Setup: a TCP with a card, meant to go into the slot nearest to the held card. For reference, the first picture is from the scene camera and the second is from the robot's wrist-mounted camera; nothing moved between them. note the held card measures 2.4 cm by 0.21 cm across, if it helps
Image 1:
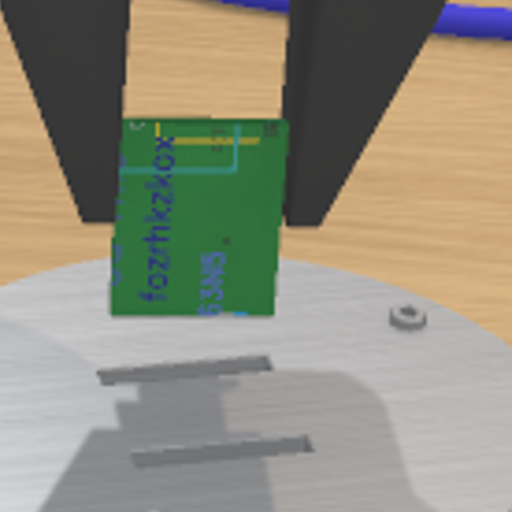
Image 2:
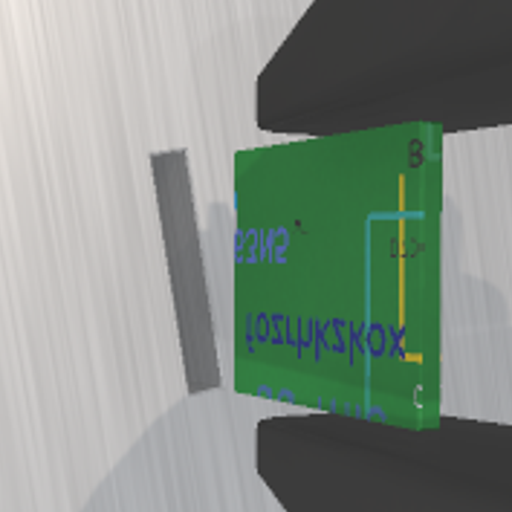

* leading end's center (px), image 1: (191, 313)
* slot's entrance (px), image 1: (185, 369)
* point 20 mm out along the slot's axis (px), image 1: (194, 254)
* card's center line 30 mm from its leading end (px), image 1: (202, 133)
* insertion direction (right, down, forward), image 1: [-0.05, 0.87, 0.50]
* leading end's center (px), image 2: (242, 271)
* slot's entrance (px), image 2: (188, 272)
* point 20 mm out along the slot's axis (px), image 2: (279, 272)
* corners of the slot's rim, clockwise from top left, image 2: (151, 155), (186, 150), (223, 386), (190, 394)
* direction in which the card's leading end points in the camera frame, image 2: [-0.52, -0.01, 0.86]
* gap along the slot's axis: 10.6 mm
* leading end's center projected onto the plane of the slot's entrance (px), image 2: (197, 271)
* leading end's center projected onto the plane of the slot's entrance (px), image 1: (186, 373)

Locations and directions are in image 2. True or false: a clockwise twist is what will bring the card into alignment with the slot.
False

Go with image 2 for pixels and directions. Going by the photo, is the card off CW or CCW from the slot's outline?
It's off 10° CW.

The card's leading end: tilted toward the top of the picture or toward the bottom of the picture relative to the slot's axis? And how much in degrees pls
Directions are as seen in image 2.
up, 1 degree

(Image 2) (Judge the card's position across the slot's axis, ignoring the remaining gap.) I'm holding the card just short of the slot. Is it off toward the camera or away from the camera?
It's off away from the camera.

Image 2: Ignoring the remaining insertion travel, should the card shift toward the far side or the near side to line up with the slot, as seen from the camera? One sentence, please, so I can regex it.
It should shift toward the near side.

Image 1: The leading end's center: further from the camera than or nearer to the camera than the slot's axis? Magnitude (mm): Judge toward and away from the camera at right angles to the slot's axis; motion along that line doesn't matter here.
nearer, 1.1 mm

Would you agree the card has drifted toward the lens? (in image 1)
Yes
